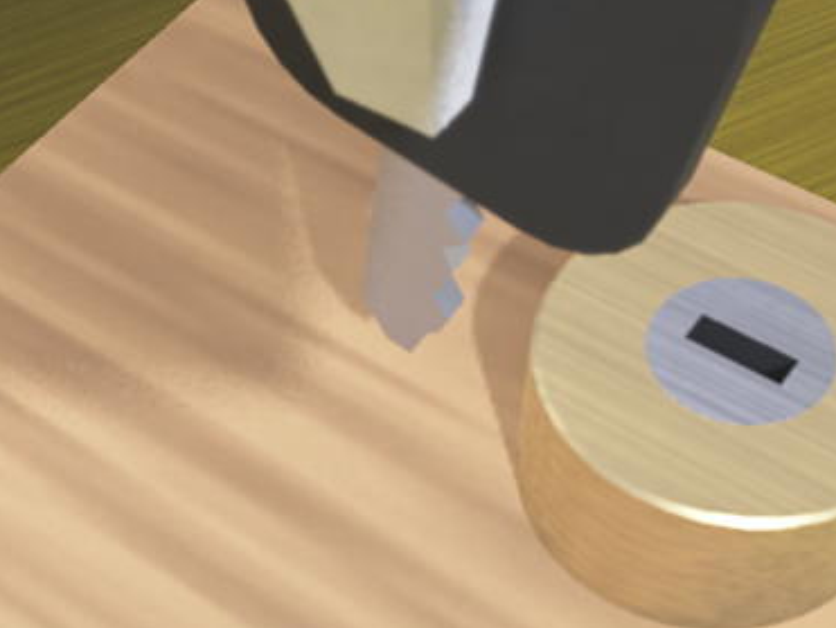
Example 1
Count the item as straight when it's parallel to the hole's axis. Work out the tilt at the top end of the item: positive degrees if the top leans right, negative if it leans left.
+7.2°

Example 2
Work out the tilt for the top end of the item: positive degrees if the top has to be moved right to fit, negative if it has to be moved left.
-7.2°

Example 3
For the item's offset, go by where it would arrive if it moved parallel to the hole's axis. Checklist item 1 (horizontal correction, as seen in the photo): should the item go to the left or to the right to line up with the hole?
Right

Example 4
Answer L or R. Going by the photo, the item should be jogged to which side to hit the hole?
R

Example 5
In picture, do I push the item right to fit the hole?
Yes

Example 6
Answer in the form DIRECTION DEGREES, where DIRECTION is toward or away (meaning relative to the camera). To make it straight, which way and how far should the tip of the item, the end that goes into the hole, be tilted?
toward 9.8

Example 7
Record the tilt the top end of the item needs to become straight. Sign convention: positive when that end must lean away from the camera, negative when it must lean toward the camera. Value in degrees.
9.8°
